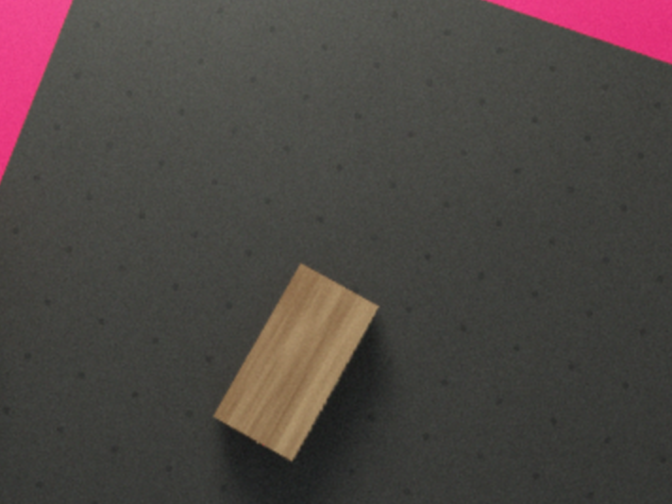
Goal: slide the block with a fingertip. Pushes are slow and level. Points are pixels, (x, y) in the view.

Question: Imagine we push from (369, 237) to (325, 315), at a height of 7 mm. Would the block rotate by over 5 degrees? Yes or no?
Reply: No
